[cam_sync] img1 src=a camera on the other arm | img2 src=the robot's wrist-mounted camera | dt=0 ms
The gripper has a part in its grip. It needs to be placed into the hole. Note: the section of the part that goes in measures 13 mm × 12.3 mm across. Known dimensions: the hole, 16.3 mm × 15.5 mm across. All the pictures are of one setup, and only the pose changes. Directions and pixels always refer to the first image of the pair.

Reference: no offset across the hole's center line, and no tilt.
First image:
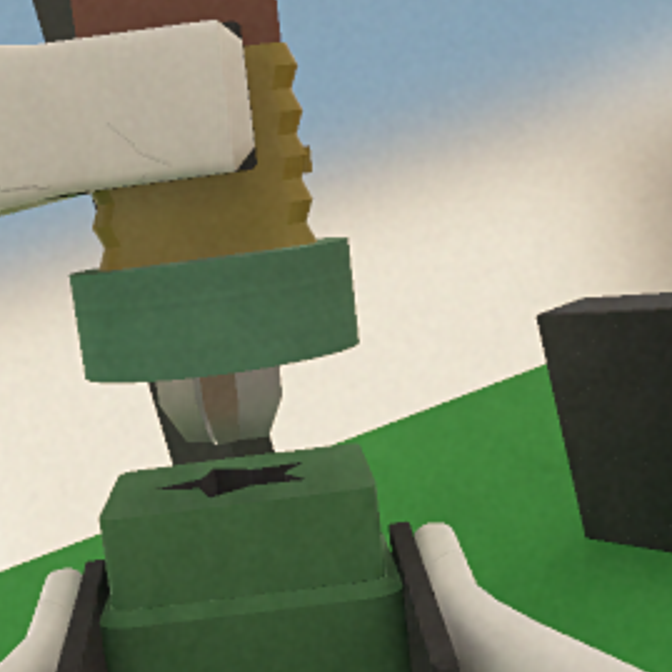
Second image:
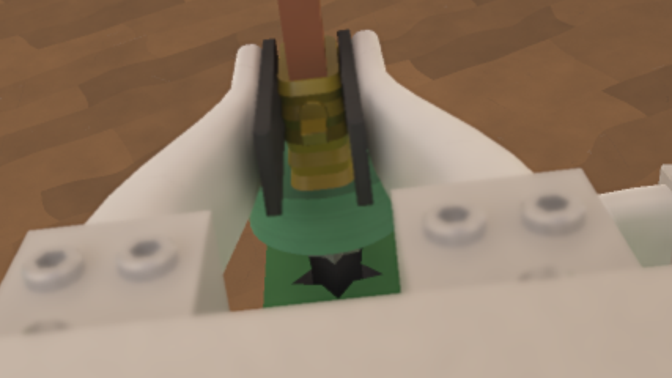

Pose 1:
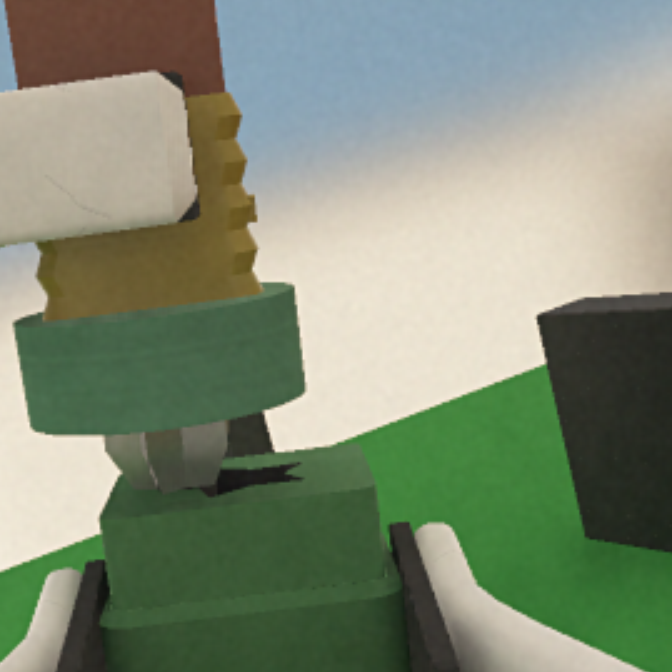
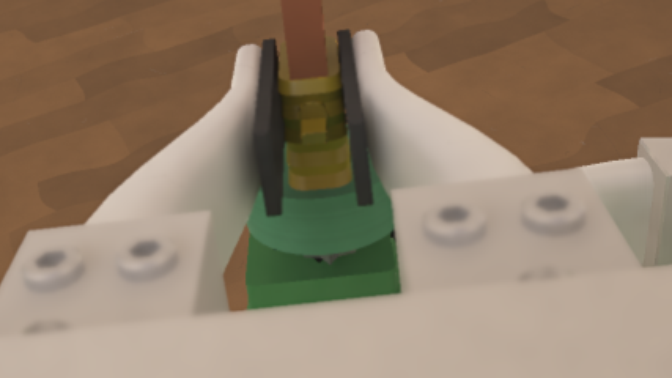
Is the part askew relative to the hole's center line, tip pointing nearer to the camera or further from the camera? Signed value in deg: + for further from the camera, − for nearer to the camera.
1.4
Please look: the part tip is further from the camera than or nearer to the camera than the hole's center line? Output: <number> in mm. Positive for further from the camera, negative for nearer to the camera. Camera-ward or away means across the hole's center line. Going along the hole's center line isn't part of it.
-1.5
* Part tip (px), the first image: [179, 483]
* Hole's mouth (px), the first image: [237, 478]

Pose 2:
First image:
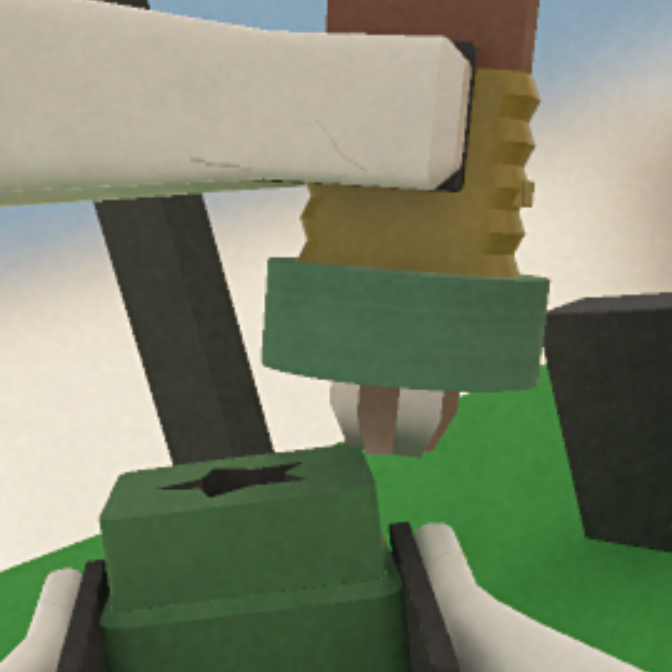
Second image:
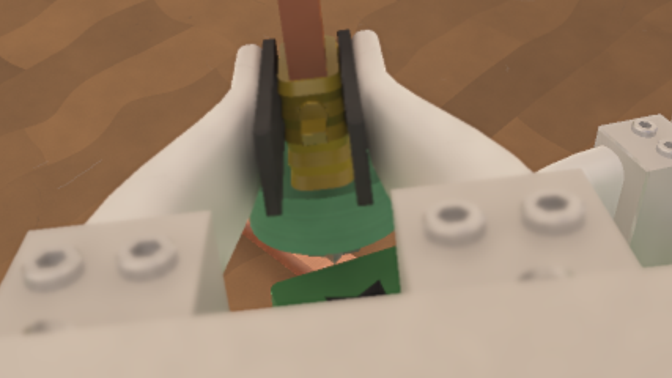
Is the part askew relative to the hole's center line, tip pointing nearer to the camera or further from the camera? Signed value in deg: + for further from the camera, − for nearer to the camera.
-0.3
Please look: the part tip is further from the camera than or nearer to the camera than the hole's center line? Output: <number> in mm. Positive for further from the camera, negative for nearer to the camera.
-0.1
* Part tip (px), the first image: [390, 450]
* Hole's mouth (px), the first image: [237, 478]

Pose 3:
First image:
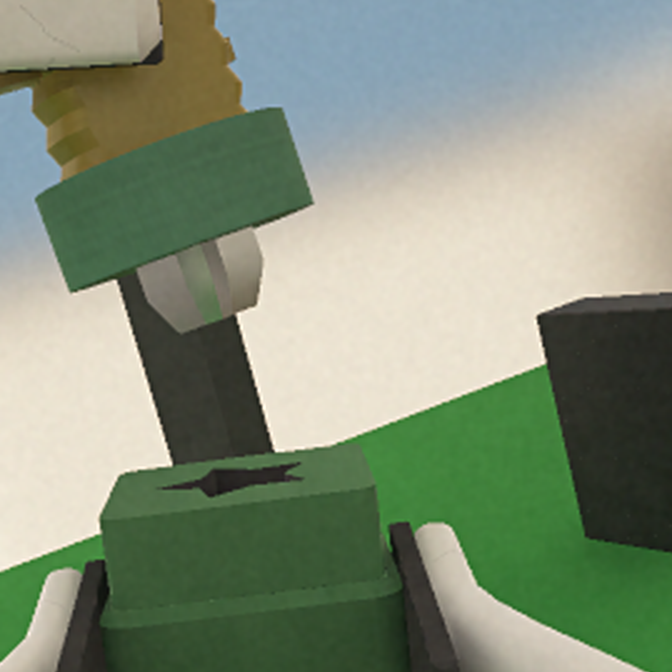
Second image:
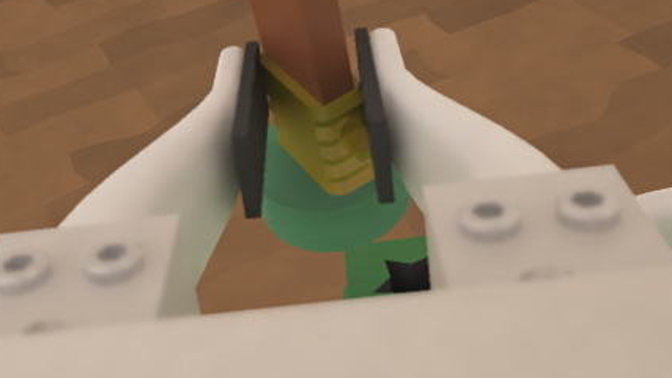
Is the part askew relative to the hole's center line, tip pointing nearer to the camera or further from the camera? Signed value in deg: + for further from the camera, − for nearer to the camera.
-3.2
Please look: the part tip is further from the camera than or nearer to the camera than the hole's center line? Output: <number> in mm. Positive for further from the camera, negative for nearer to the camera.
11.8
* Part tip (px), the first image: [216, 320]
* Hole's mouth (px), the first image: [237, 478]
